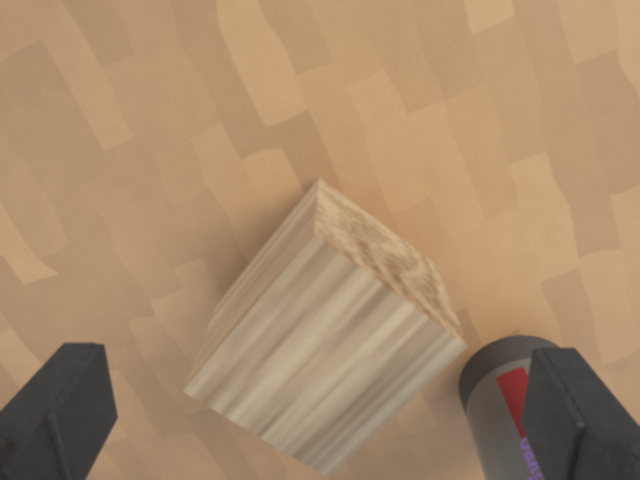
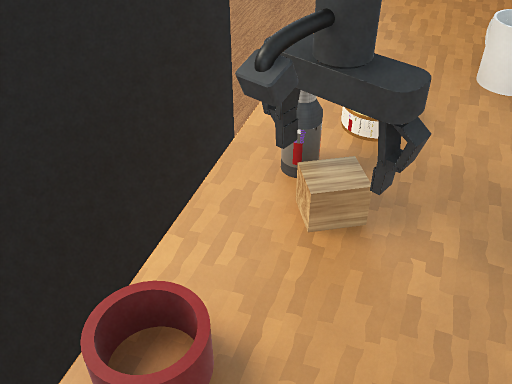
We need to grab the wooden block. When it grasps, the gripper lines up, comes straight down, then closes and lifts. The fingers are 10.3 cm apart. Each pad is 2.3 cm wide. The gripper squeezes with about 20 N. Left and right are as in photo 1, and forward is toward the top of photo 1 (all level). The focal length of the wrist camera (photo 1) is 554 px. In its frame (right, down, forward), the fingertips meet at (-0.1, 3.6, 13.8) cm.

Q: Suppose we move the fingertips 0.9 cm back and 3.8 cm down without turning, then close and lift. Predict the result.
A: It's held firmly, and lifts cleanly.

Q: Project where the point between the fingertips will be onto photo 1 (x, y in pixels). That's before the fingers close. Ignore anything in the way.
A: (321, 330)

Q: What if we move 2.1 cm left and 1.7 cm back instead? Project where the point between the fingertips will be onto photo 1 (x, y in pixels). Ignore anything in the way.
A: (238, 436)

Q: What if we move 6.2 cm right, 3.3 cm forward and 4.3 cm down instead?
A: (533, 202)

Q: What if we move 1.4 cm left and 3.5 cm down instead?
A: (276, 311)

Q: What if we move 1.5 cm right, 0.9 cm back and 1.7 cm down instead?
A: (371, 371)

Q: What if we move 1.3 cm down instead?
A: (318, 353)

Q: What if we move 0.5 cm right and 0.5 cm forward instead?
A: (338, 368)

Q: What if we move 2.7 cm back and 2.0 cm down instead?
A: (319, 415)

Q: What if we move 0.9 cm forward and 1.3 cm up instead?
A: (314, 388)
